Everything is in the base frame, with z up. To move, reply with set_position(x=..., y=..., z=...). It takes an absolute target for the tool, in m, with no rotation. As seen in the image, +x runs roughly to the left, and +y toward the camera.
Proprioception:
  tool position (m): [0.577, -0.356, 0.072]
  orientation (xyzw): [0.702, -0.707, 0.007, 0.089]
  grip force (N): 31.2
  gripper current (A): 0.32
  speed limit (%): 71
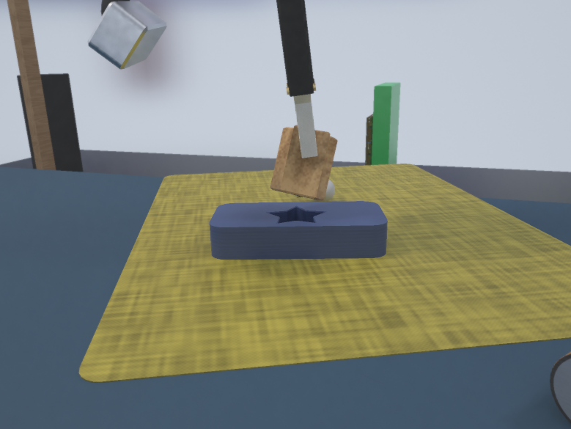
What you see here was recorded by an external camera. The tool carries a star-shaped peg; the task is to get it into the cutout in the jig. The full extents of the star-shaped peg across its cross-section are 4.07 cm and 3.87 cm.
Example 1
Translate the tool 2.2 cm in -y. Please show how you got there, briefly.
Now at [0.577, -0.356, 0.072]
Move by [0.000, -0.022, 0.000]
x: 0.577 + 0.000 = 0.577
y: -0.356 - 0.022 = -0.378
z: 0.072 + 0.000 = 0.072
=> set_position(x=0.577, y=-0.378, z=0.072)
